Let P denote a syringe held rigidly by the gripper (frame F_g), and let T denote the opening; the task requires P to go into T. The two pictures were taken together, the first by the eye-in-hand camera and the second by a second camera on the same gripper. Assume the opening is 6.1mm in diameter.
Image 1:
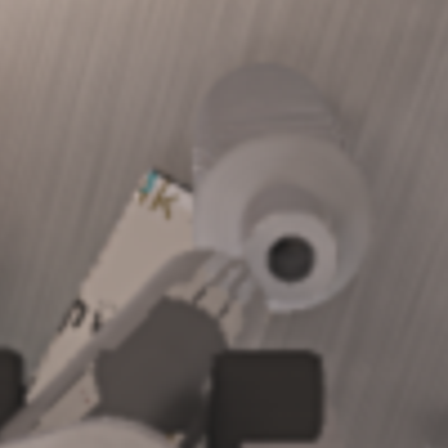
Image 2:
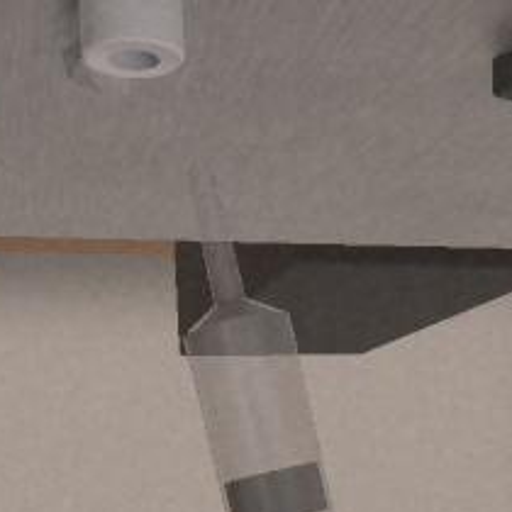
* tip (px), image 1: (236, 270)
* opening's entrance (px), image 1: (291, 259)
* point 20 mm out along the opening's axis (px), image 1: (300, 301)
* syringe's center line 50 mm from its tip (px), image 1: (137, 399)
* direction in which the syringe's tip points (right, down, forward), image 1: [0.23, -0.30, 0.92]
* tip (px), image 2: (199, 169)
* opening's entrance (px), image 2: (133, 60)
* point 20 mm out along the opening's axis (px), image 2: (142, 235)
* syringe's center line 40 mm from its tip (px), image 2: (276, 497)
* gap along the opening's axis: 12.2 mm
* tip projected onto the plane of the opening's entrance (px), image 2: (194, 63)
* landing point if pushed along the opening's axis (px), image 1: (234, 246)
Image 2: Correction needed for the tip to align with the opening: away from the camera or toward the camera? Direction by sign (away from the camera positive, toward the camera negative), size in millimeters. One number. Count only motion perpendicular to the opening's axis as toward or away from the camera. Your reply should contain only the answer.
-0.7
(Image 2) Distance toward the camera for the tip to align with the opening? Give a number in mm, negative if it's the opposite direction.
0.7
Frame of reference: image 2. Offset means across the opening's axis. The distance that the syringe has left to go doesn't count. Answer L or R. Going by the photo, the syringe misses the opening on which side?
R
